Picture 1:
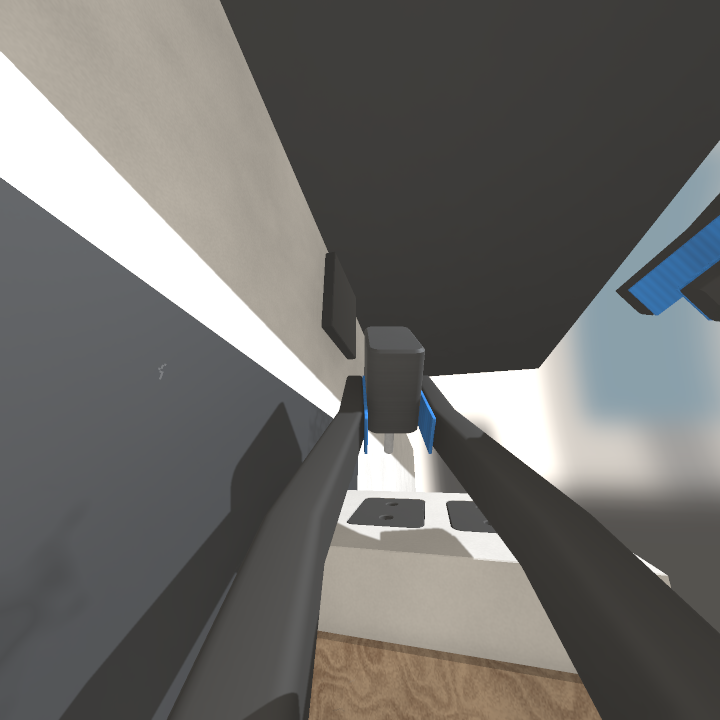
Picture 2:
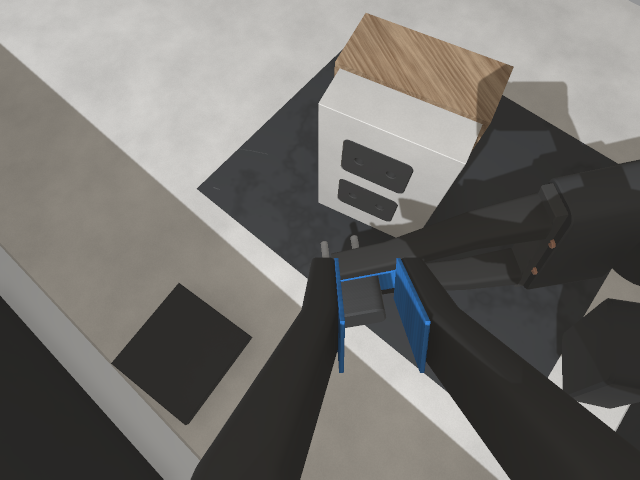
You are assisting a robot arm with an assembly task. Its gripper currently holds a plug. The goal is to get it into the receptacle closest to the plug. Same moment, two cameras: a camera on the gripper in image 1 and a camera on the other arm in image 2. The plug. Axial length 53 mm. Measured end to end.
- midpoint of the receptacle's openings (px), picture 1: (389, 510)
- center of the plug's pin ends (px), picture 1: (386, 438)
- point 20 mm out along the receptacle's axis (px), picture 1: (386, 464)
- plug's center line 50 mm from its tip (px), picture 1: (390, 343)
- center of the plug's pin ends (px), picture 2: (338, 239)
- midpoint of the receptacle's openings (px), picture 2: (365, 201)
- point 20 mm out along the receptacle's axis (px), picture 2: (353, 227)
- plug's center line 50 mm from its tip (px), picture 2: (350, 316)
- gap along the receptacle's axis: 31.4 mm
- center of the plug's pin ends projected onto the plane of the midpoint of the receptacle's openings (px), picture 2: (359, 198)
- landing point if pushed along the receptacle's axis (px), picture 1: (390, 507)
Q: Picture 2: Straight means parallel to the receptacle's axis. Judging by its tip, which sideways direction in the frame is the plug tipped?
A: Left
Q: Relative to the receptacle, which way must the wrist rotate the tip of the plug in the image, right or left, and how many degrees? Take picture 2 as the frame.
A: Right, 30.5 degrees
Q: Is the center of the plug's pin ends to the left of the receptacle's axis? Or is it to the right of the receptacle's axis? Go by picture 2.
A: left
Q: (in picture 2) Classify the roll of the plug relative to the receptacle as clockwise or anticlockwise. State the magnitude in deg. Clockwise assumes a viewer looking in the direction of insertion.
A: anticlockwise, 14.2 deg
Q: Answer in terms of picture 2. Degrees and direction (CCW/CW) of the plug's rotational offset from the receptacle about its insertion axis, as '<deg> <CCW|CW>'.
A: 14.2 CCW
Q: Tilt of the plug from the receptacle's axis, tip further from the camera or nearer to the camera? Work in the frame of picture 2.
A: further
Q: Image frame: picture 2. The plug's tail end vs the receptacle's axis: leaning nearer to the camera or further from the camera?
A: nearer
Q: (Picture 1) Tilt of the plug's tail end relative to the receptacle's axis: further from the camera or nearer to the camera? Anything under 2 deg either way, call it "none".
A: nearer
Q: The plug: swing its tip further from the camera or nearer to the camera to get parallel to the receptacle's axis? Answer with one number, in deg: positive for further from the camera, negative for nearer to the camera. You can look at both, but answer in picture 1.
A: -33.3
